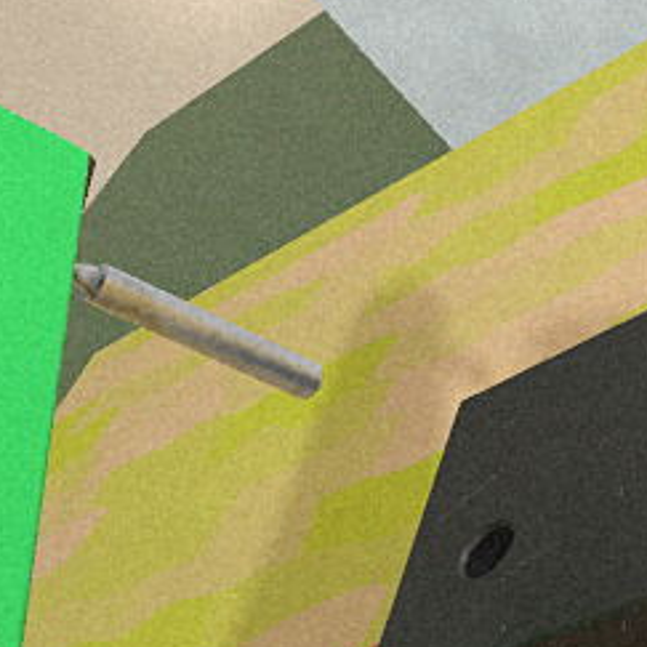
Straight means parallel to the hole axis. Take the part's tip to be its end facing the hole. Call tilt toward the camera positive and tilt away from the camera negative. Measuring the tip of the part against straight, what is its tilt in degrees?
-8°

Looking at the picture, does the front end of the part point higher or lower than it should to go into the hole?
higher

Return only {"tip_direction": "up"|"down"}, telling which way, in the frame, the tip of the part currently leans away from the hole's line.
{"tip_direction": "up"}

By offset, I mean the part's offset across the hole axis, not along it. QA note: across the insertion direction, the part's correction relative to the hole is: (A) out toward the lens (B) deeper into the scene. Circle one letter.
A

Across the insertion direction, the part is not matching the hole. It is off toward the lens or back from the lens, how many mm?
Back from the lens, 30.2 mm.

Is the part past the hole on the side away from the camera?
Yes
